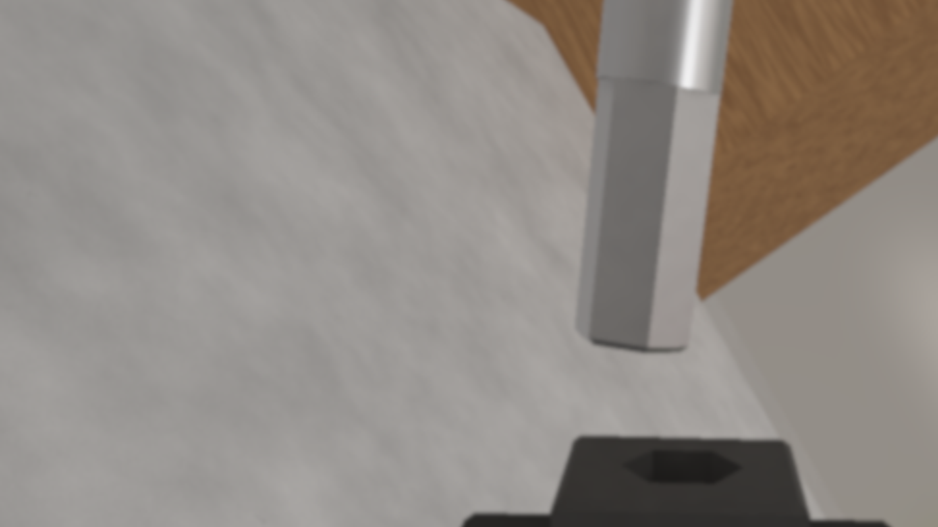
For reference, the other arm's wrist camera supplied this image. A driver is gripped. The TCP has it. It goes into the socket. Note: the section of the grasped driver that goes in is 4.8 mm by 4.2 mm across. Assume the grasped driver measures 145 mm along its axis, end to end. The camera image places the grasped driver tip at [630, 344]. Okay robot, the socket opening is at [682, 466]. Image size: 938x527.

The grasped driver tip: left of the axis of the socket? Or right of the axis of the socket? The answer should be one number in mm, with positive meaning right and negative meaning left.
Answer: -2
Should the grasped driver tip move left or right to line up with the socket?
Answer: Right
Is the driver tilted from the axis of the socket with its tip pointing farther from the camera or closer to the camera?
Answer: Closer
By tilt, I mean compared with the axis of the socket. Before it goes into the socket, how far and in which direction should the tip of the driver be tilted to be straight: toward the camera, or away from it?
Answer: 4° away from the camera
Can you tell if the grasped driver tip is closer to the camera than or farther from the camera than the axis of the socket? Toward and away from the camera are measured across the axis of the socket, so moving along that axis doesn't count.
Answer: Closer
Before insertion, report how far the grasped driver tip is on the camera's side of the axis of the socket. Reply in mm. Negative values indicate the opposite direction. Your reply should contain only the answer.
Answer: 1
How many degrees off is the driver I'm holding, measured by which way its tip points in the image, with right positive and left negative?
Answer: -6°
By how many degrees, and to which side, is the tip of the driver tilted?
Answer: 6° to the left
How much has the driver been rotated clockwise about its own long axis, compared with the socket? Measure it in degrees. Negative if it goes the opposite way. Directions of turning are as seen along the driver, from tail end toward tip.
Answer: 12
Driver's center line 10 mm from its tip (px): [658, 87]
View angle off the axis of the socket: 72°
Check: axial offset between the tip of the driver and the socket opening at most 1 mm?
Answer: No
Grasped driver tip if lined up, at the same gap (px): [684, 340]
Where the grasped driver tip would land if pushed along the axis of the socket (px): [630, 473]
